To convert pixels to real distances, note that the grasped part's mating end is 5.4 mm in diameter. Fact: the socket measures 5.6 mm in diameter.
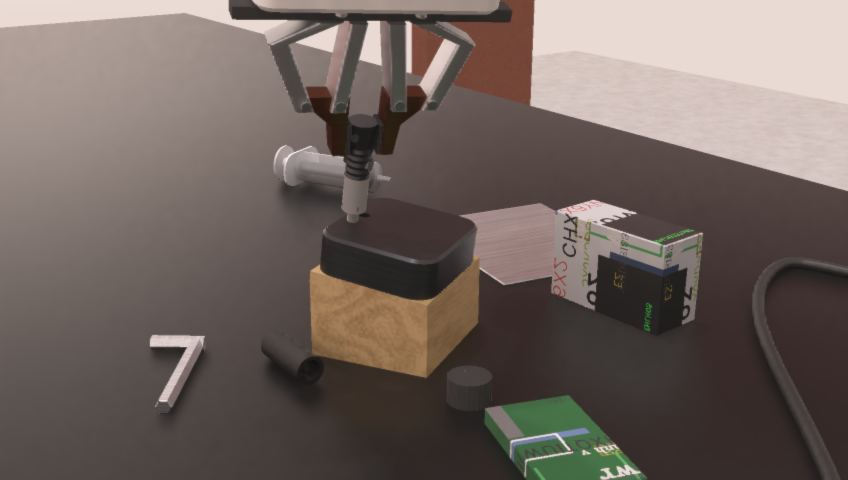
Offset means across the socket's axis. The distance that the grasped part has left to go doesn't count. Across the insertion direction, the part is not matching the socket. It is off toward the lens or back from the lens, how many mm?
Toward the lens, 9.3 mm.
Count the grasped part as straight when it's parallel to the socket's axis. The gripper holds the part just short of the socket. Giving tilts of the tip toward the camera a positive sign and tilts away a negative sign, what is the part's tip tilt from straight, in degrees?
-10°
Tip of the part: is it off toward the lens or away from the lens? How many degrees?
Away from the lens, 10°
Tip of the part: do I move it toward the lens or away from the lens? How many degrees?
Toward the lens, 10°
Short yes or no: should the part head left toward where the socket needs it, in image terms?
No
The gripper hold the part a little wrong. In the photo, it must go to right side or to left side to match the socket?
Right side
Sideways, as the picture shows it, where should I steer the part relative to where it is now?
Further right
